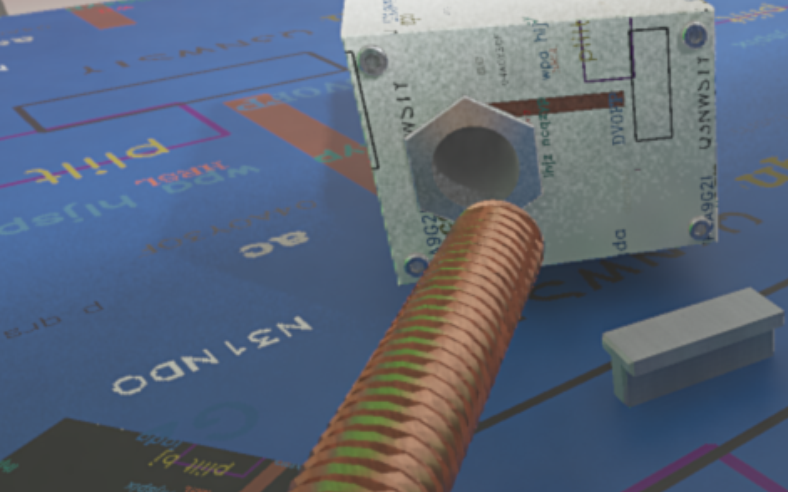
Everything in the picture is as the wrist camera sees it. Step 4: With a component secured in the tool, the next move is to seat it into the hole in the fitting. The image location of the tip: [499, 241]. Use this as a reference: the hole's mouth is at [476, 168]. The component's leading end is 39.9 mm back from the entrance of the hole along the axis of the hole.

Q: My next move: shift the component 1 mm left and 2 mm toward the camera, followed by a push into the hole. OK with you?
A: No. Tilt the component's rear end 18° right, pivoting on its tip. Then make that move, and push it straight in.
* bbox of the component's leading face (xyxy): [457, 202, 542, 279]
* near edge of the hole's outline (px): [466, 126]
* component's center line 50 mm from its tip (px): [436, 367]
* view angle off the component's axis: 28°
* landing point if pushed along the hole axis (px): [483, 175]
